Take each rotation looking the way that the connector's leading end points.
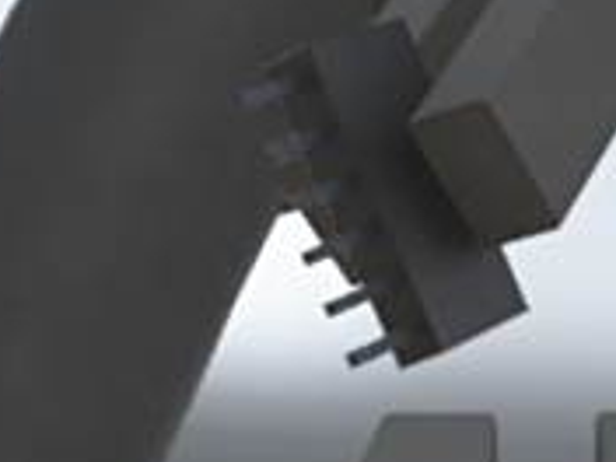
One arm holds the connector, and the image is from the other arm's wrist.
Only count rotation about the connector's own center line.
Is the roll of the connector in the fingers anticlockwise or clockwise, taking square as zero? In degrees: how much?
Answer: 6° clockwise
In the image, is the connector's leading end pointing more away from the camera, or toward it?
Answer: Toward
